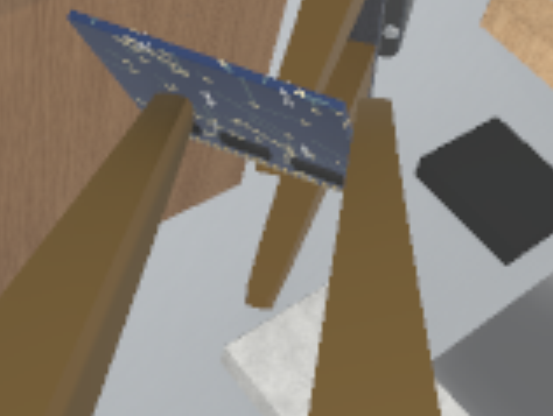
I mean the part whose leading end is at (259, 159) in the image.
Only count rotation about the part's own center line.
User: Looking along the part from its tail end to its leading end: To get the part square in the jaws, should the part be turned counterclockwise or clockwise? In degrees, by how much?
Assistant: 18° counterclockwise
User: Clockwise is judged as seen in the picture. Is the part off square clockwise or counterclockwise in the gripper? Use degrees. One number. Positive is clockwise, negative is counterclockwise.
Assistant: 18
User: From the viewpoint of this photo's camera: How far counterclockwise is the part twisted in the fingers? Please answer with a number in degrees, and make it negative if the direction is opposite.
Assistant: -18
